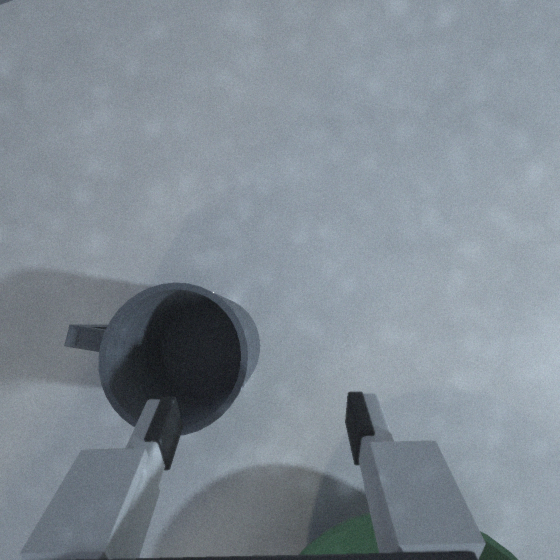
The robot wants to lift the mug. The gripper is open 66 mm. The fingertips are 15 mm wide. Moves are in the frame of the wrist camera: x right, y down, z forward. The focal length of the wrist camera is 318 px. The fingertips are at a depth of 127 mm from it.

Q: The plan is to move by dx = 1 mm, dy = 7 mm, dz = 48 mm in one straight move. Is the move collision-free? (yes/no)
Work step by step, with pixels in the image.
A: Path of the gripper's tip: (262, 409) to (268, 386)
Height above the table: 108 mm to 60 mm
After 34 mm, a finger hits the mug at (198, 422).
Answer: no

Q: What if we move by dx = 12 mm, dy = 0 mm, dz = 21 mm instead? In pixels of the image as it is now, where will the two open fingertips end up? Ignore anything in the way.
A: (220, 393) and (363, 389)

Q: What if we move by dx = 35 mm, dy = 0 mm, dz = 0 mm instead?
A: (267, 411) and (434, 407)

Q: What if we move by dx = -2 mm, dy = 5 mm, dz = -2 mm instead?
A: (173, 427) and (342, 423)

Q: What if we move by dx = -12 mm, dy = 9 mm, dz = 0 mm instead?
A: (149, 435) and (315, 430)

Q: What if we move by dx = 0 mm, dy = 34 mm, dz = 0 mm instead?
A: (180, 497) and (345, 493)

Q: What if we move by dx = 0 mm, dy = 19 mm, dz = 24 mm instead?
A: (195, 431) and (335, 428)

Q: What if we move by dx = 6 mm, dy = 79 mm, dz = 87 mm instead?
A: (230, 476) and (328, 473)

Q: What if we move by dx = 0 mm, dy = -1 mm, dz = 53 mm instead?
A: (209, 370) and (326, 367)
